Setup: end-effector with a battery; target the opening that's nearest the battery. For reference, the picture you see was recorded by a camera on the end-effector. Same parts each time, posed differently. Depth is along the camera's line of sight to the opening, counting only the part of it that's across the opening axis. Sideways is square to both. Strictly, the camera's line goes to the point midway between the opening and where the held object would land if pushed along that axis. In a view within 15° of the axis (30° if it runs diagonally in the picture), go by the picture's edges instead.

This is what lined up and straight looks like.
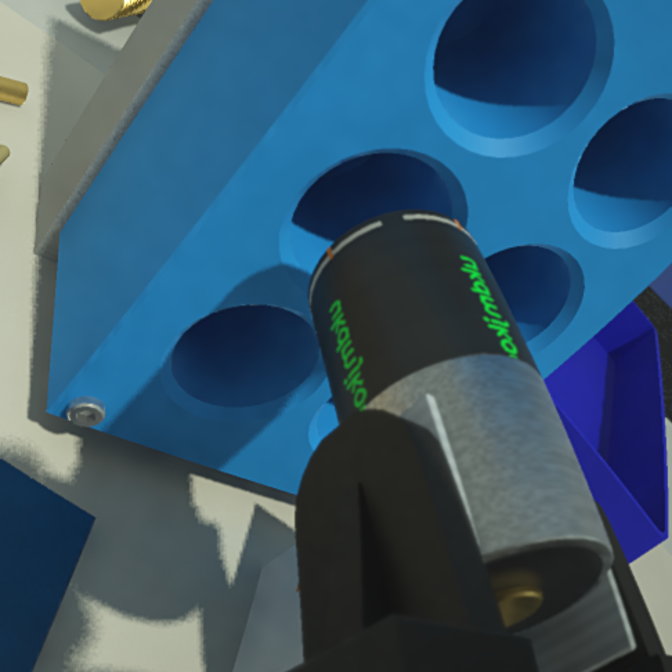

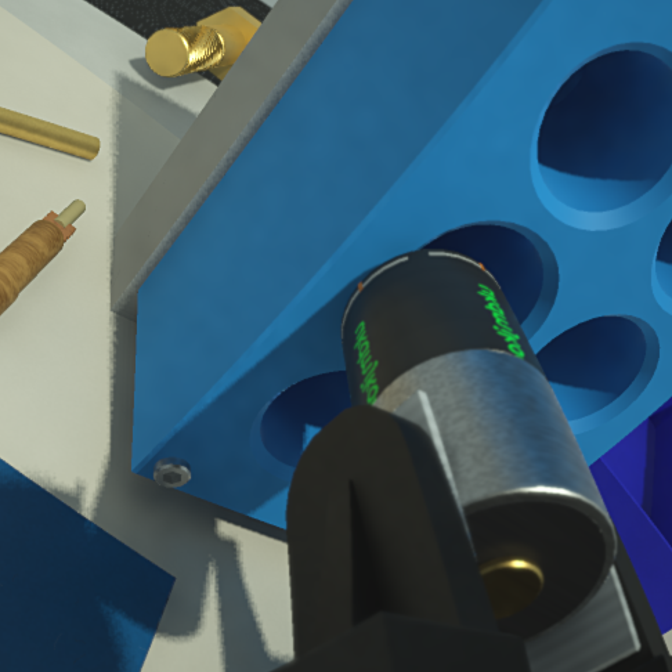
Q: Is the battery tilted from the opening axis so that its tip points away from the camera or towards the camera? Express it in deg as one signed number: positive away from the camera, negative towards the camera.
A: +11
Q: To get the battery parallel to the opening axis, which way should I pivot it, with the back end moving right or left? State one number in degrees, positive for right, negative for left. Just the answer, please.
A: 0
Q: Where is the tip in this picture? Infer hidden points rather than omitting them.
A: (424, 325)
